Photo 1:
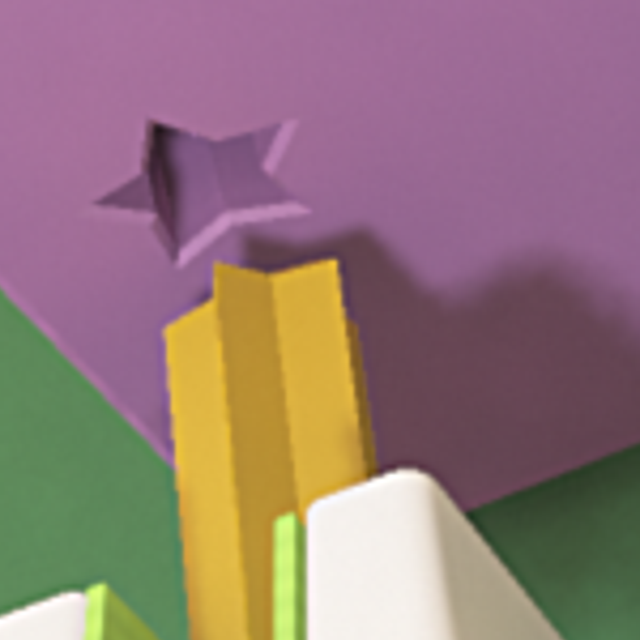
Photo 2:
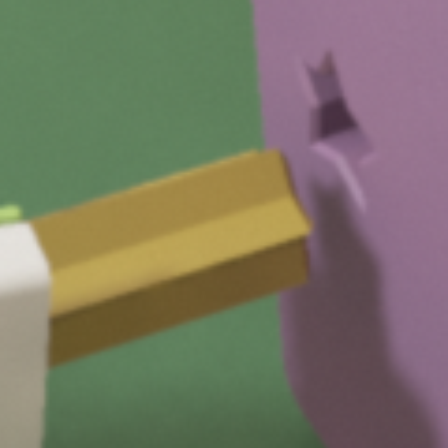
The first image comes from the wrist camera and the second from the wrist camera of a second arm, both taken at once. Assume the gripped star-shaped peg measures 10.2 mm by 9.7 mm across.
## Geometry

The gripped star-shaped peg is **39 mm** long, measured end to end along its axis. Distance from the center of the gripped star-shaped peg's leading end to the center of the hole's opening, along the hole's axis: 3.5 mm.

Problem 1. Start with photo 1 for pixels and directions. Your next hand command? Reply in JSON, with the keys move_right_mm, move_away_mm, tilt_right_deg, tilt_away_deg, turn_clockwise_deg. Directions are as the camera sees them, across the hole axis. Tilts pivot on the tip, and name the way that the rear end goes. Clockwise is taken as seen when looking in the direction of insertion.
{"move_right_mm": -1.8, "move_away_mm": -5.8, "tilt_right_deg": 6, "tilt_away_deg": -1, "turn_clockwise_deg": 7}
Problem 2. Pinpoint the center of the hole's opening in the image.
(202,188)
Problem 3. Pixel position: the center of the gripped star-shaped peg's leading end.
(263,298)
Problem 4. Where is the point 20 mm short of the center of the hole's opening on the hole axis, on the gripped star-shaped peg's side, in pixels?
(278,520)
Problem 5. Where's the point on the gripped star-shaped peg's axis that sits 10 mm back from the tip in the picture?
(282,465)
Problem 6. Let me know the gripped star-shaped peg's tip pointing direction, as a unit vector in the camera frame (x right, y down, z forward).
[-0.11, -0.77, 0.63]
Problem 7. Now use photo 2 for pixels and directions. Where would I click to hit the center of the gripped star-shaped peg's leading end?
(293,206)
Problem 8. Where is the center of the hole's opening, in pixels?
(333,123)
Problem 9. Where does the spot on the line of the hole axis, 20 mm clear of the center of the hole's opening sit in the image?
(62,231)
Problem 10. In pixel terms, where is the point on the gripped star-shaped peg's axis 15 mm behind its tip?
(87,272)
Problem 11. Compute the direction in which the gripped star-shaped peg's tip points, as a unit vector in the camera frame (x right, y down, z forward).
[0.92, -0.29, 0.26]
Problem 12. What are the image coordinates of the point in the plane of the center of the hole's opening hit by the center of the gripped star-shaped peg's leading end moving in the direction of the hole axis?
(337,187)
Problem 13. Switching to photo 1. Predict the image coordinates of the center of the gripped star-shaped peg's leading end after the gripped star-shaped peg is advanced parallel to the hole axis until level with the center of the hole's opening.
(251,245)
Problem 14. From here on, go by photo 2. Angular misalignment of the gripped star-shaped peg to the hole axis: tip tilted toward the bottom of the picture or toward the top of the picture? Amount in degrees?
down, 4 deg
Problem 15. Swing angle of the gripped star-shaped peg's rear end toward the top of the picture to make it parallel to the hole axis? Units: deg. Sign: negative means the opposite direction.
-4
